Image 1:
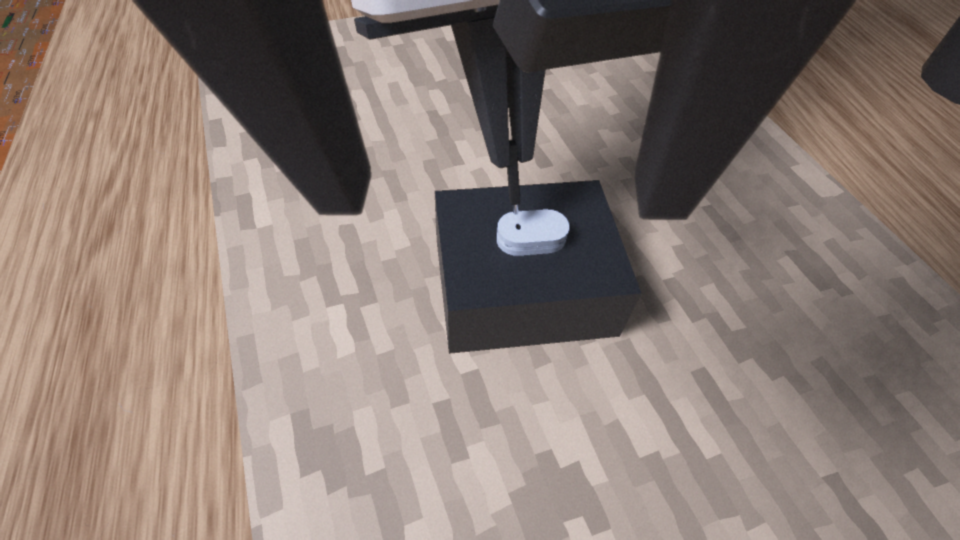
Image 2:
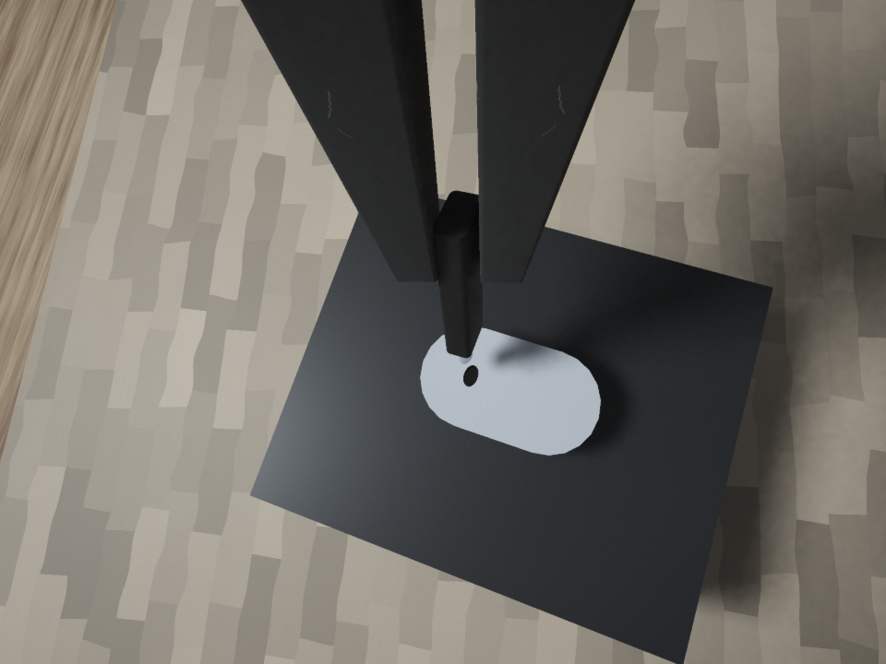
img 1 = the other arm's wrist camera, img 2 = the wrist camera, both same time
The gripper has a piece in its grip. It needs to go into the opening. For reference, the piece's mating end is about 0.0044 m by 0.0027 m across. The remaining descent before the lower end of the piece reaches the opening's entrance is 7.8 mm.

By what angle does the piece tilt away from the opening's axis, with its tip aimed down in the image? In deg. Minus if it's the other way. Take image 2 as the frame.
22

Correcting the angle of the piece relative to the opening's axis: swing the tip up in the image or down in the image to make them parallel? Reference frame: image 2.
Up

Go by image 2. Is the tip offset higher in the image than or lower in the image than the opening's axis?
Higher

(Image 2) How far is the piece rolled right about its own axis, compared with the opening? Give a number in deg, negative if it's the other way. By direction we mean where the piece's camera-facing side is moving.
1

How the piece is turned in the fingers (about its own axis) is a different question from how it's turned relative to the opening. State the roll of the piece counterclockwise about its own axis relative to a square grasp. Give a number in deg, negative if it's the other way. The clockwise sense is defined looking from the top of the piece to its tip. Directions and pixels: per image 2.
-16

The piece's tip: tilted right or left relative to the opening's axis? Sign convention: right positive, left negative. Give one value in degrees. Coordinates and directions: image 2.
-2

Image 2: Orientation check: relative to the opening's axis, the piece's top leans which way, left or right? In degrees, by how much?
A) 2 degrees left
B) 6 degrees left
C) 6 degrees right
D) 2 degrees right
D
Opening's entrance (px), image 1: [518, 226]
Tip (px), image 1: [515, 213]
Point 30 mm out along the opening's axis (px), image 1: [524, 186]
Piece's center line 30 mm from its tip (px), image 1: [511, 159]
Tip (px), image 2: [466, 355]
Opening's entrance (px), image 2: [470, 375]
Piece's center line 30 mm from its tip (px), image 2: [459, 254]
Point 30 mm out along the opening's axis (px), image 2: [460, 353]
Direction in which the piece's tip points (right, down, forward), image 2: [0.07, 0.55, 0.83]
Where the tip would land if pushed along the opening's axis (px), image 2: [468, 361]
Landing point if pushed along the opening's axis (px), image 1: [514, 222]

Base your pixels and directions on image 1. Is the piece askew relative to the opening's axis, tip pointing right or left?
Right

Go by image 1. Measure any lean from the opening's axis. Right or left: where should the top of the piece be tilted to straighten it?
right

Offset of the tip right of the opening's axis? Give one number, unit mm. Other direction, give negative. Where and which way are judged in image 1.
-2.2
